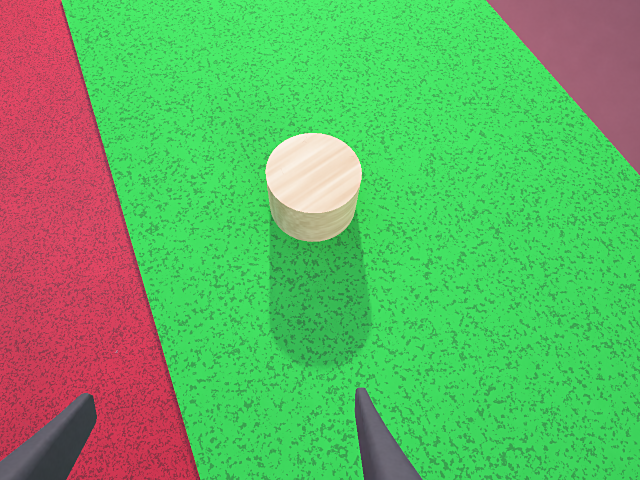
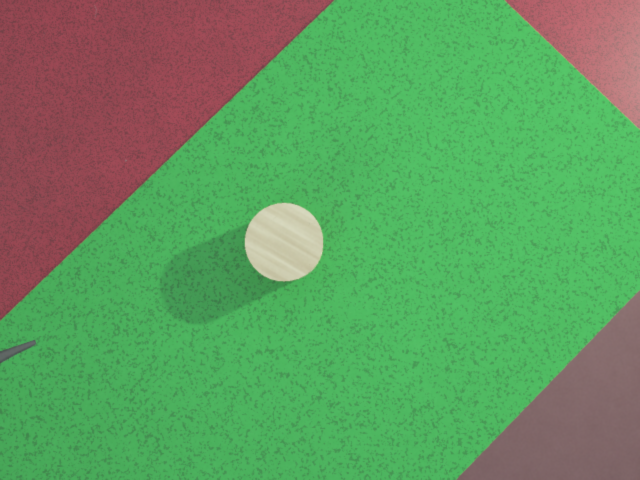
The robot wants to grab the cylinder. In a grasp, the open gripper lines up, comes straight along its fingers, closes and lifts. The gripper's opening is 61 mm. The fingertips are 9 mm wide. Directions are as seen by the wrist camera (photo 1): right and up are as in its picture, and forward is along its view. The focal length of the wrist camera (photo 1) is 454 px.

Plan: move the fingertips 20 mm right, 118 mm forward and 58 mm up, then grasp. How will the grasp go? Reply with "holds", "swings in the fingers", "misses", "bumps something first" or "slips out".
misses

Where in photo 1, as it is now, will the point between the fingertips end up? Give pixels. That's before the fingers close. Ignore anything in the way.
(315, 201)

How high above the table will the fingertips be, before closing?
43 mm
